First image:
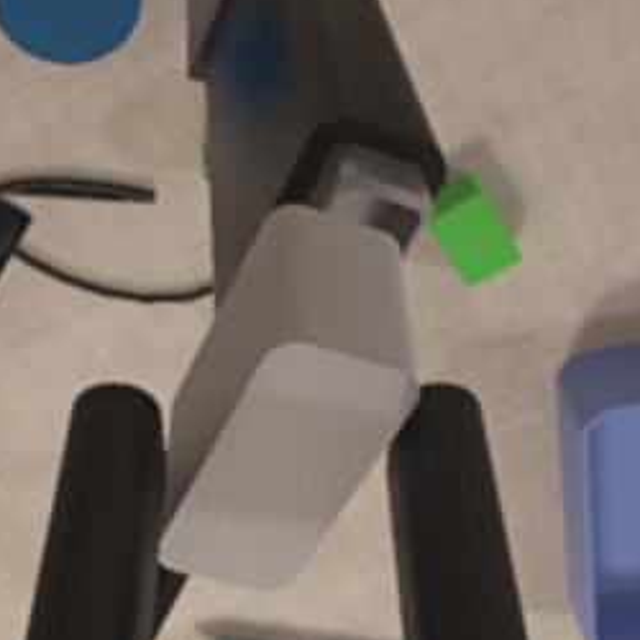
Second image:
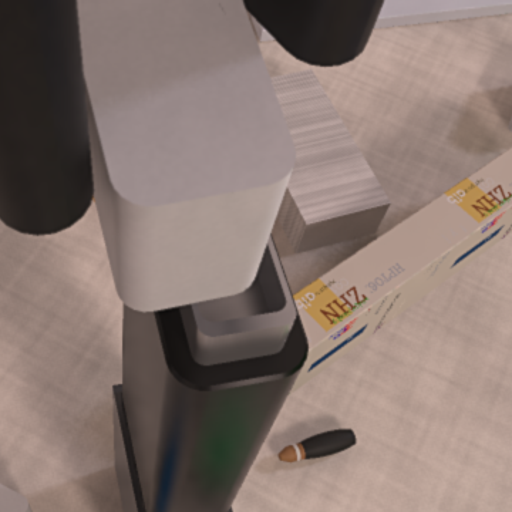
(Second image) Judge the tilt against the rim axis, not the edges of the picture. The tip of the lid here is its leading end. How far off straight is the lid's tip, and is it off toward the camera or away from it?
6.4°, away from the camera
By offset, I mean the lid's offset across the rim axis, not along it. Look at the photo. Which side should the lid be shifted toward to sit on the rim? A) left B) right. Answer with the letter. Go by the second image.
B
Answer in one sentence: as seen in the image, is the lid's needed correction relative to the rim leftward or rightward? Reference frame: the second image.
Its needed correction is rightward.
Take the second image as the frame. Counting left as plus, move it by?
-9.8 mm
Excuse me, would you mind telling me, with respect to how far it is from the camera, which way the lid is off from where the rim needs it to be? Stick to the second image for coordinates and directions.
Too near the camera
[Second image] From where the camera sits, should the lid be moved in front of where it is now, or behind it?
behind
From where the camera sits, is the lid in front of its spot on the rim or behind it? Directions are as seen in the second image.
in front
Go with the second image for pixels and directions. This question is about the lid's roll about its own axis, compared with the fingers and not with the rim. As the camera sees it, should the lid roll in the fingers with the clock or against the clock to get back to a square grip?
against the clock
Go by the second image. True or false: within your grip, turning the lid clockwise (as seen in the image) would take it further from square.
True
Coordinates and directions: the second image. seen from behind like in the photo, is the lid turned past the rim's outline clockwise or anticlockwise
anticlockwise
